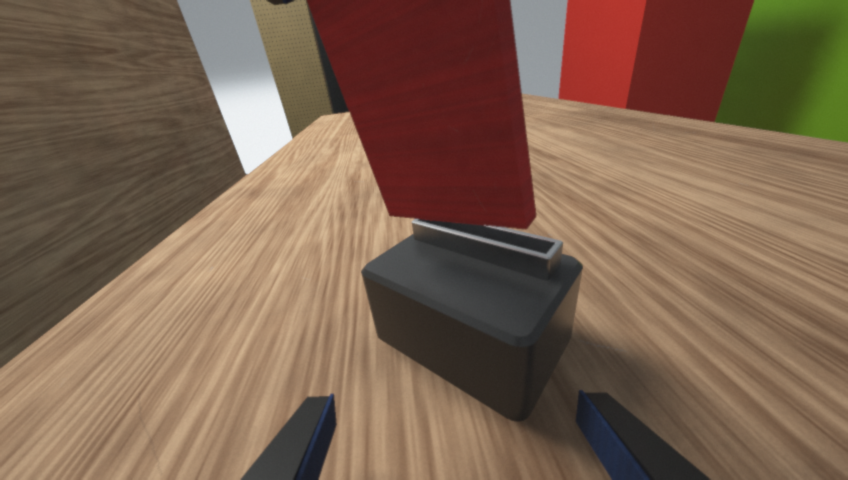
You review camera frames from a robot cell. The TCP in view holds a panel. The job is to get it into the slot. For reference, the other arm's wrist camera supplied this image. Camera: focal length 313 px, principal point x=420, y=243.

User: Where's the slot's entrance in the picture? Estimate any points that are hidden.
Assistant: x=478, y=229
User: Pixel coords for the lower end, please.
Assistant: x=452, y=216
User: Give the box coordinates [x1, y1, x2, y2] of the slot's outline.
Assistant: [417, 212, 555, 253]
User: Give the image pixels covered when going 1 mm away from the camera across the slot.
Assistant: 1.3
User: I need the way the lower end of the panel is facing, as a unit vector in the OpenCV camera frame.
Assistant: [0.29, 0.83, 0.49]
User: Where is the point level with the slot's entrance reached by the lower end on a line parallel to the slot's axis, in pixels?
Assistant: x=454, y=250
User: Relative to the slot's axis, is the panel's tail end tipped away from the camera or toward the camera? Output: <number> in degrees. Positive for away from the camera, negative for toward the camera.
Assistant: -2
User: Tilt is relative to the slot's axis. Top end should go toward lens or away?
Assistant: away
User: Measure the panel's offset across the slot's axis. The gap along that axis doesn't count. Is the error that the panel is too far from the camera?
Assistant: No
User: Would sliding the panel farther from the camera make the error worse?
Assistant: No
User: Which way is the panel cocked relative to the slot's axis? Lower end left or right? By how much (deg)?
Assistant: right, 10°
